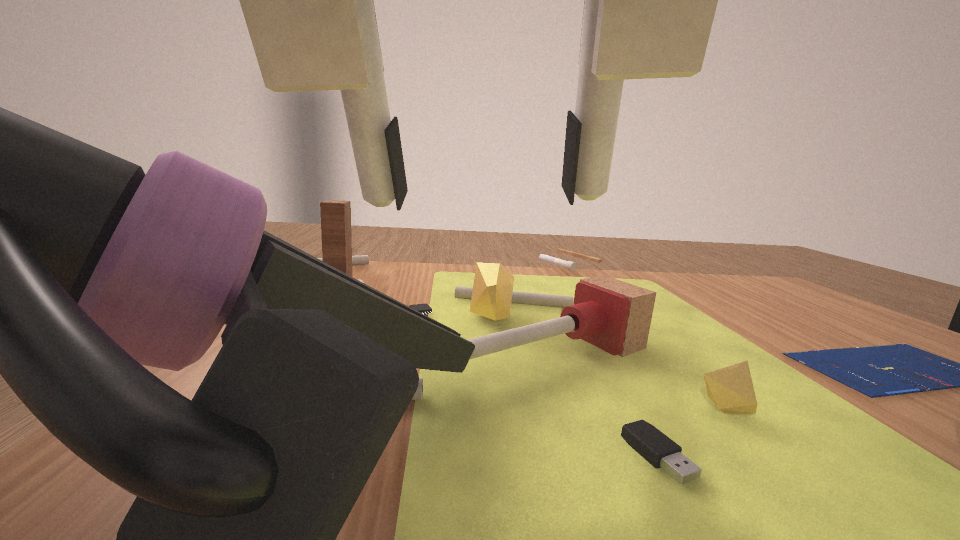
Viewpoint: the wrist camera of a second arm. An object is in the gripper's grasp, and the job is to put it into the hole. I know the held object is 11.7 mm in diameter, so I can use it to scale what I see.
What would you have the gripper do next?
It's lined up and straight, so push it straight in.
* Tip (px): [568, 323]
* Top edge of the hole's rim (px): [569, 314]
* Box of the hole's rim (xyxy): [566, 314, 578, 330]
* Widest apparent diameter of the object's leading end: 17 px
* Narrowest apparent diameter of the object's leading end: 12 px
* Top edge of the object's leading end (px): [566, 315]
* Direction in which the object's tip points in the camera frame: [0.82, -0.11, 0.56]
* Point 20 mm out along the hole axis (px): [552, 327]
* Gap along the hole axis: 3.6 mm
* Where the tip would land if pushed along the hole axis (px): [572, 322]
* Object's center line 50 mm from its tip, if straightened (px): [514, 337]
